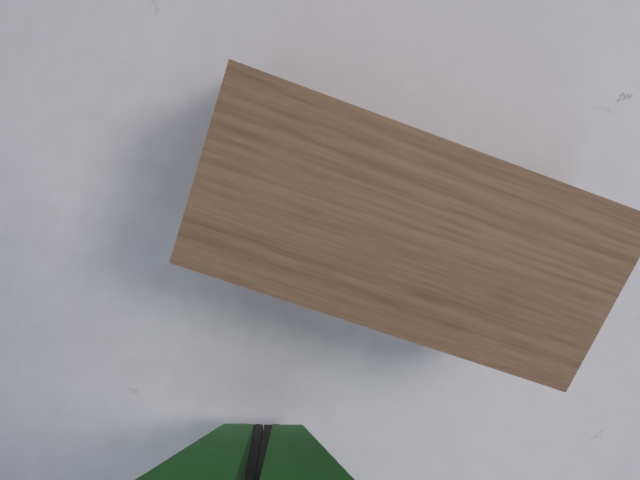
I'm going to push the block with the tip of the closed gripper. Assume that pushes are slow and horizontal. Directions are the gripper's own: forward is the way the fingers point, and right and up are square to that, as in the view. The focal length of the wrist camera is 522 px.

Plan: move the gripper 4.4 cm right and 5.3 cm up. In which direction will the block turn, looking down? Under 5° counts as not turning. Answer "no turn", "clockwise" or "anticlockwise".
anticlockwise
